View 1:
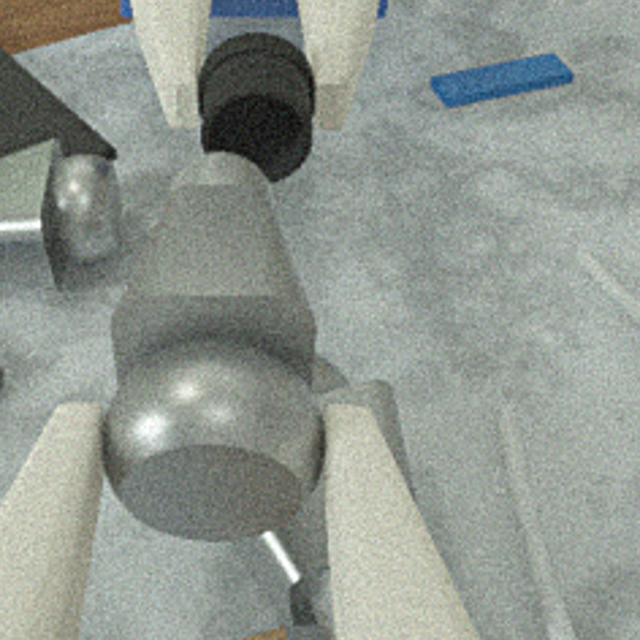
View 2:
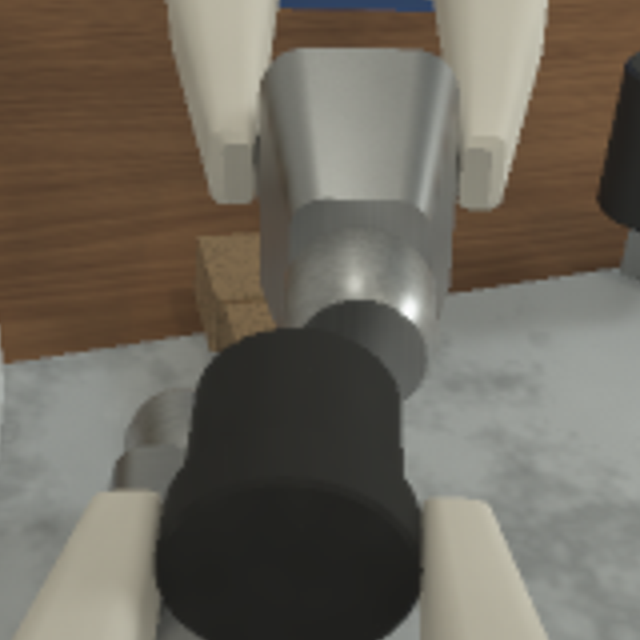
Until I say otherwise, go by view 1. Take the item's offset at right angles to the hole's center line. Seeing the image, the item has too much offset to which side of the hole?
The left

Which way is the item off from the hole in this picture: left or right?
left

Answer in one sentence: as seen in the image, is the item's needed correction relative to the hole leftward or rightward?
Its needed correction is rightward.

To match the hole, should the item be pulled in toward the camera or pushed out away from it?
Pulled in

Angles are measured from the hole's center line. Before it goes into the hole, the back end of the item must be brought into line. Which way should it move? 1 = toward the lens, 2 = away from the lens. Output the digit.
1

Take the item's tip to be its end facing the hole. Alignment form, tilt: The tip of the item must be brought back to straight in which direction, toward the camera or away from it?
The tip must be brought back 9° away from the camera.

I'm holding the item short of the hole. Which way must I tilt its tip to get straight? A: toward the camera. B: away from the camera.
B
